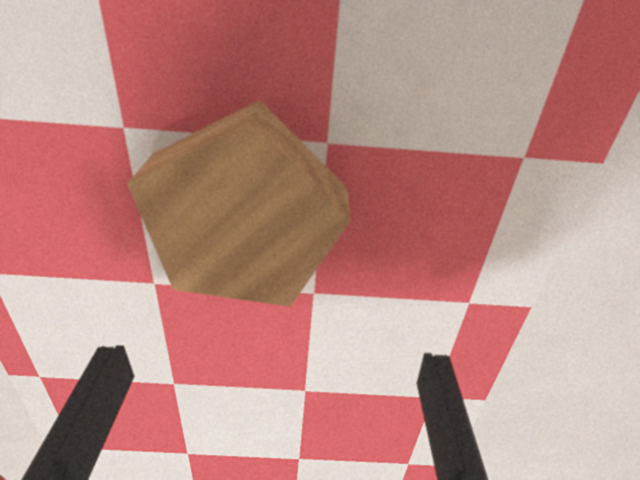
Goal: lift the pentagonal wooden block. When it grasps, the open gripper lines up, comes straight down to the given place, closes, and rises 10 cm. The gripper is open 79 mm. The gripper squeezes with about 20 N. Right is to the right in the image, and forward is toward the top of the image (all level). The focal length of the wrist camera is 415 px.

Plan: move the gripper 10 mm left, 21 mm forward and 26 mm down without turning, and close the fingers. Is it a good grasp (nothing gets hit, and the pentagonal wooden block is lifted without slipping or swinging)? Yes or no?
Yes

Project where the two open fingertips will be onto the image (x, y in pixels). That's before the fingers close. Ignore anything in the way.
(113, 243) and (378, 250)

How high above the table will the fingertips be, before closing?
8 mm
